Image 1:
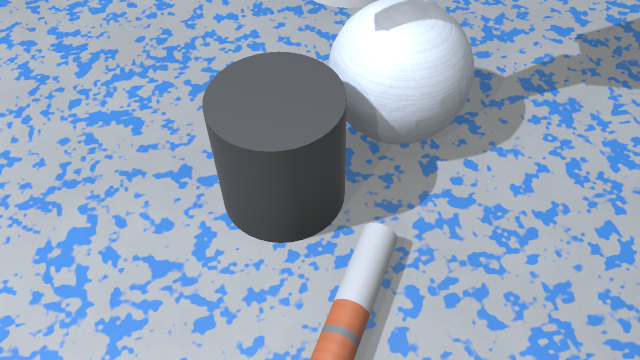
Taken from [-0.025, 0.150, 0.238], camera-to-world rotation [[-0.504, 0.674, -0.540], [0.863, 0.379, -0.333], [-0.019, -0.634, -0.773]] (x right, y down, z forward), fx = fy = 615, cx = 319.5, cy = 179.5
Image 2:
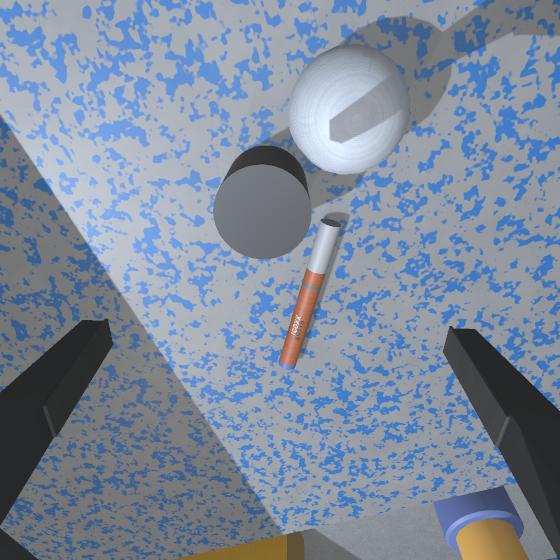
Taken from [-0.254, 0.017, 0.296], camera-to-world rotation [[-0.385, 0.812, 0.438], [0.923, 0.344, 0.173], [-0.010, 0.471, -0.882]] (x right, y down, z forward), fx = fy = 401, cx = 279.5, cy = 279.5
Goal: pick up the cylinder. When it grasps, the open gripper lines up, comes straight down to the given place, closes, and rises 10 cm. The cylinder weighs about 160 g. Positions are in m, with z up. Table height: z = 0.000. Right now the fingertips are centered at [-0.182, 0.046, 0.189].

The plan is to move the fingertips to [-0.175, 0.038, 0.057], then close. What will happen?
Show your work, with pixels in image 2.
Open fingertips: [176, 211] and [352, 215]
Their height above the table: 0.057 m
Way in: clear.
The fingers overlap it by 0.006 m from their tips.
Width at the pads: 0.059 m
Once gripped, the pads press on it head-on.
Weight: about 160 g
Center of mass: [264, 199], 0.001 m horizontally from the middle of where it's gripped
The pads can hold that.
Answer: It's held firmly, and lifts cleanly.

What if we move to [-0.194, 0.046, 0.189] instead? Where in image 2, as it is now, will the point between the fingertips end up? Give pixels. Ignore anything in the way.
[292, 307]

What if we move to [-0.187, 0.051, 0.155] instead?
[296, 279]
